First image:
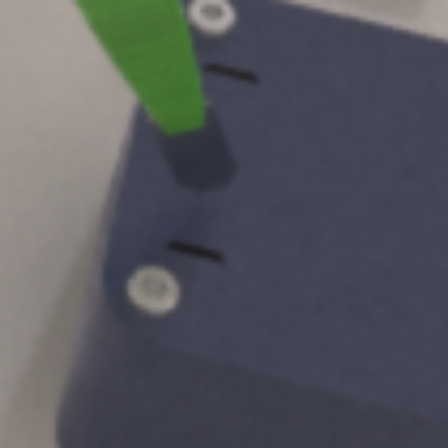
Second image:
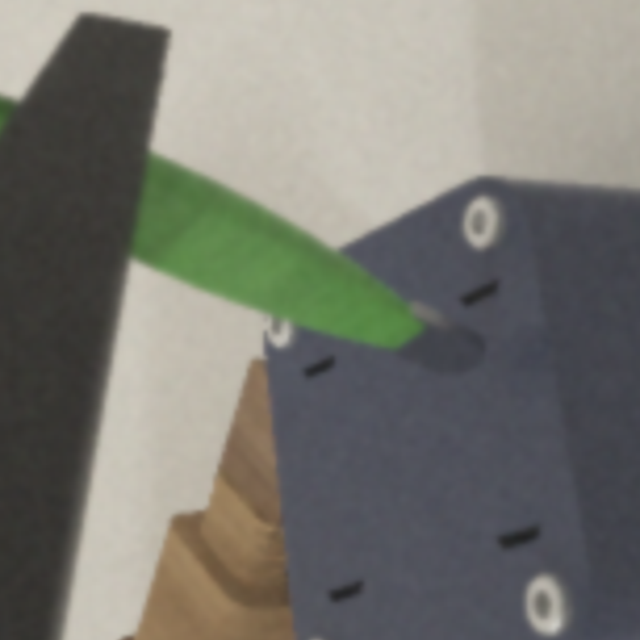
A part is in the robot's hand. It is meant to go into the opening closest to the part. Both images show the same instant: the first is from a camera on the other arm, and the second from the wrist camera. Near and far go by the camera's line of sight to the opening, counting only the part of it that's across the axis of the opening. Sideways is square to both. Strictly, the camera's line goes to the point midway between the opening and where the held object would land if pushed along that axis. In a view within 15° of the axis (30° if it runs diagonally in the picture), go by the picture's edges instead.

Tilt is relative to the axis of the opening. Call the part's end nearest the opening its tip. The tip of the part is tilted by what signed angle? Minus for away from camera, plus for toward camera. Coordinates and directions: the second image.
-19.8°

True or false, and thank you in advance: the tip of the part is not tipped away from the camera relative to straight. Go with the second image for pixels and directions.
False

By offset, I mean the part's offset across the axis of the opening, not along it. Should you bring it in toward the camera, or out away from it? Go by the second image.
Out away from it

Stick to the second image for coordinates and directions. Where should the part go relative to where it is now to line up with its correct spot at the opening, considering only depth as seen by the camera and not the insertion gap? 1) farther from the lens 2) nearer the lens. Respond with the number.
1

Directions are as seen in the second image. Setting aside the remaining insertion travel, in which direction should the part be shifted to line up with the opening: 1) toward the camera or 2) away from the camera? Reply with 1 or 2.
2

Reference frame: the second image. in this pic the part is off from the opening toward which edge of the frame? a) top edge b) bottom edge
b

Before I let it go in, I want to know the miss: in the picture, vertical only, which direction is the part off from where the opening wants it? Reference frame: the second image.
Down

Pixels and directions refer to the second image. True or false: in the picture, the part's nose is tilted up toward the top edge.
False

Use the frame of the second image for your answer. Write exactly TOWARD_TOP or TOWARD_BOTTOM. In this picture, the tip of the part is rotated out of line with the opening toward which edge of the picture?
TOWARD_BOTTOM

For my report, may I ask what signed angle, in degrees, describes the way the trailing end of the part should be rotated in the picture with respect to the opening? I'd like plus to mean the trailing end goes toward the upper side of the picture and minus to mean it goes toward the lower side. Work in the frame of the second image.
-13.5°

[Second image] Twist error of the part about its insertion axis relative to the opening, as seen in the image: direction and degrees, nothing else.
counterclockwise 19.5°

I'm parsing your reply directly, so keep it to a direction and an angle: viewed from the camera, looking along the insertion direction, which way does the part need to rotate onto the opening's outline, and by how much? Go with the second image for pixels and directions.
clockwise 19.5°

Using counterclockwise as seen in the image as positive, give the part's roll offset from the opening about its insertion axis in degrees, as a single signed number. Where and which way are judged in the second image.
19.5
